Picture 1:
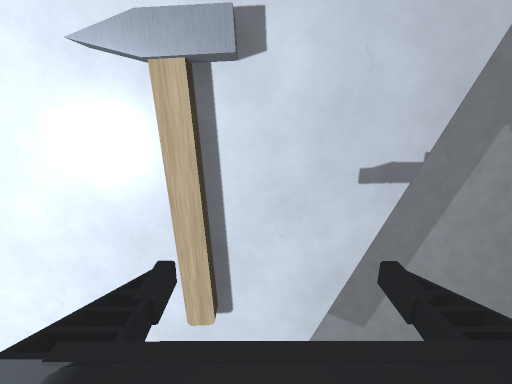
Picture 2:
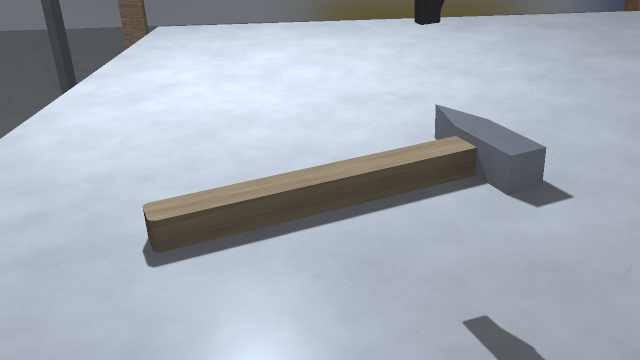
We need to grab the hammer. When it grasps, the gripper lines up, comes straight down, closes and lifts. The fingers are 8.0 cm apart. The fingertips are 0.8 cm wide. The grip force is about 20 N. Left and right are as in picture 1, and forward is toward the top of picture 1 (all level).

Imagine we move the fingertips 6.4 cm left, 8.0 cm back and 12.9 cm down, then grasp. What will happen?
It swings in the fingers, since they grip too far from its center of mass.

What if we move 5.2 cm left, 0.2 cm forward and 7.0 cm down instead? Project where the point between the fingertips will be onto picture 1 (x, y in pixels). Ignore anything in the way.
[187, 208]

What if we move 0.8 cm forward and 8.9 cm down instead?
[266, 191]

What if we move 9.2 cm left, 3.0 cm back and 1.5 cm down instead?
[82, 309]

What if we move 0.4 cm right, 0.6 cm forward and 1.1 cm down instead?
[284, 245]

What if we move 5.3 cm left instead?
[142, 272]

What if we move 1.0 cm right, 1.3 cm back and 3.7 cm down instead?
[290, 254]

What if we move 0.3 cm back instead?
[277, 278]
